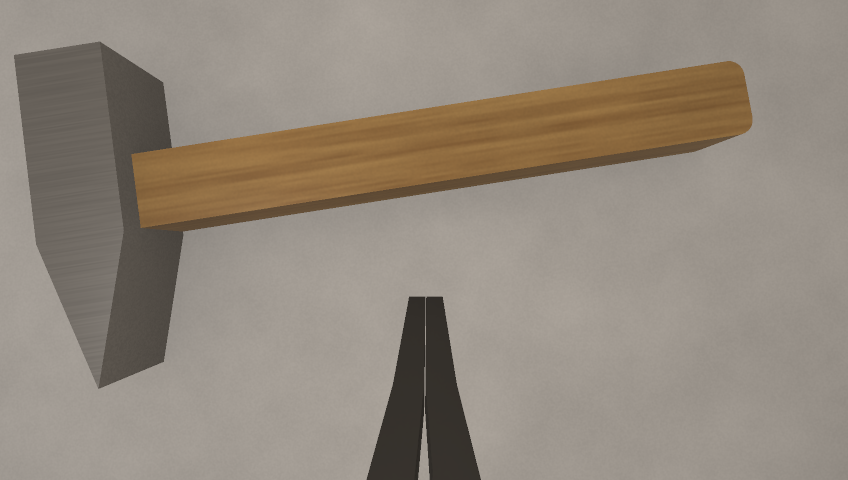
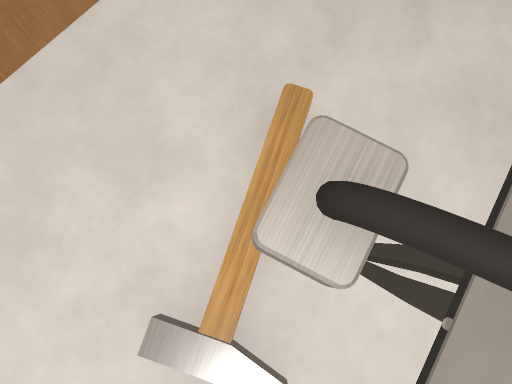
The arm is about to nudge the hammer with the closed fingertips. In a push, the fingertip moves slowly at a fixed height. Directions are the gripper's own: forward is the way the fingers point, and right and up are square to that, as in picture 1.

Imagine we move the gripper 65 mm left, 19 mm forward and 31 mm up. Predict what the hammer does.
It slides, and turns counterclockwise by about 20° (seen from above).

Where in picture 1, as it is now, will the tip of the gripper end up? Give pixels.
(207, 182)

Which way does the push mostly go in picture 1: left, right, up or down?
left

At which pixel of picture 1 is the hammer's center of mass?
(149, 185)
